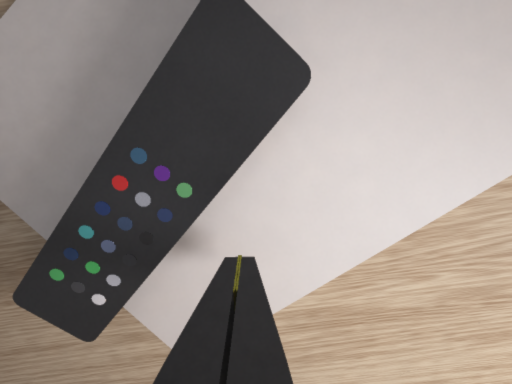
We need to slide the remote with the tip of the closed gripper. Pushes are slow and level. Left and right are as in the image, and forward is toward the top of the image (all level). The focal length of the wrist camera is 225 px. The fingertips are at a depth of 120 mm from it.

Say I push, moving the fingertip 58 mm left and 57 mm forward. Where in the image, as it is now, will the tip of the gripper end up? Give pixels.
(112, 162)

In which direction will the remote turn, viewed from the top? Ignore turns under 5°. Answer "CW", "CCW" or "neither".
CCW

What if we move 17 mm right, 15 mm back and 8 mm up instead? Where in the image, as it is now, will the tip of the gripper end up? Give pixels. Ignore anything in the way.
(272, 301)

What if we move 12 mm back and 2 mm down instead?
(241, 283)
